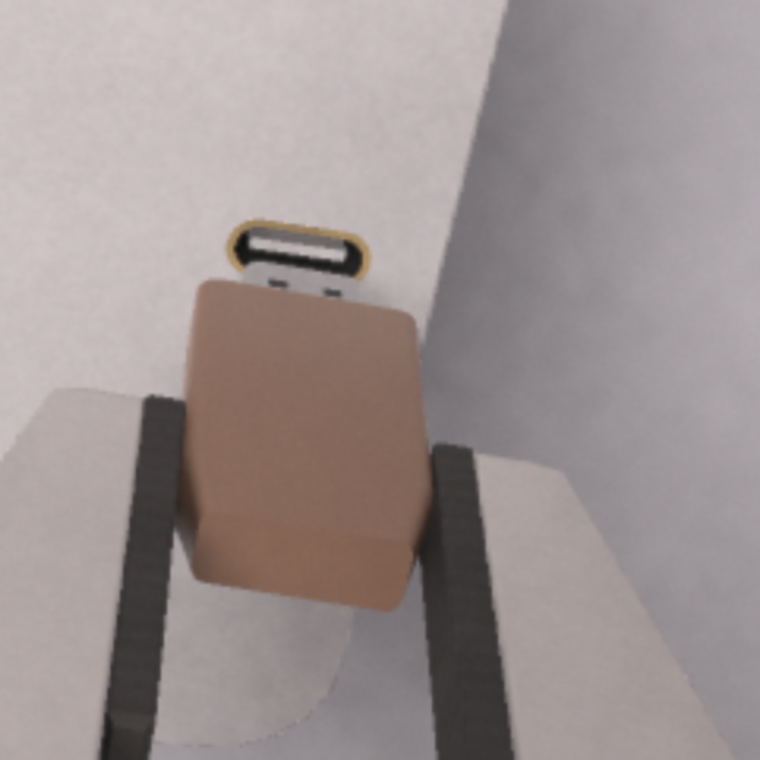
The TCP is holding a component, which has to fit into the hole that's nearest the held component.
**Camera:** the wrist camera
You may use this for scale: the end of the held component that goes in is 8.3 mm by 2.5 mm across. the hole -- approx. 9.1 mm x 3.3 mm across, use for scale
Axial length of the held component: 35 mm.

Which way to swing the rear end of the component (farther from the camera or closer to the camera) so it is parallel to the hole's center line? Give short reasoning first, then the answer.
Tip at (301, 284)
30 mm back along its center line: (301, 511)
If it were straight, that would be at (344, 516)
The difference has a component of 12.3 px closer to the camera
At about 15.17 px/mm, that's 12.3 / 15.17 = 0.8 mm
Its rear end leans asin(0.8 / 30) = 2° that way, so its tip points farther from the camera
Answer: Farther
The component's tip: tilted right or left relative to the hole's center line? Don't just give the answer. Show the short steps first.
Tip at (301, 284)
30 mm back along its center line: (301, 511)
If it were straight, that would be at (344, 516)
The difference has a component of 40.7 px left
At about 17.87 px/mm, that's 40.7 / 17.87 = 2.3 mm
Its rear end leans asin(2.3 / 30) = 4° that way, so its tip points right
Answer: Right
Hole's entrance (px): (298, 254)
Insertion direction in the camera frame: [-0.08, -0.50, 0.86]
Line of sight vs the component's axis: 25 degrees
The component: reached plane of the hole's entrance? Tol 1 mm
No
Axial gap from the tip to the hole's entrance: 4.0 mm
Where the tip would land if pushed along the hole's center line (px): (297, 259)
